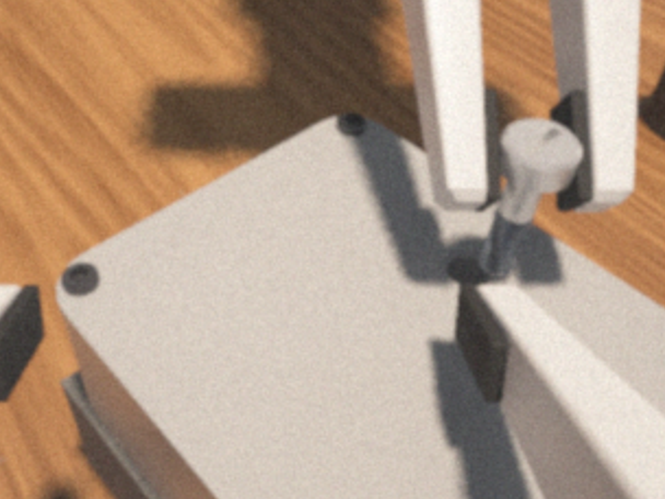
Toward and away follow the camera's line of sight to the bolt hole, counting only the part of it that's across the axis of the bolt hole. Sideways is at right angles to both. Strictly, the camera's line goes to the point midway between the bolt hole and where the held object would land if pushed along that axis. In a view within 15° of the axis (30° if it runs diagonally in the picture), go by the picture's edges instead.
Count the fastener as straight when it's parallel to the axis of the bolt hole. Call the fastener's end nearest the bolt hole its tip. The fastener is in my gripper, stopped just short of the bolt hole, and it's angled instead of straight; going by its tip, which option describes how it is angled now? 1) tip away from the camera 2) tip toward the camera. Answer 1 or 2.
1
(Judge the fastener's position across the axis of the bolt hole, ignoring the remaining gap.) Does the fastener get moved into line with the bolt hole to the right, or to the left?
left
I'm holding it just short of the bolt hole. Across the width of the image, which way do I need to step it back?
To the left.
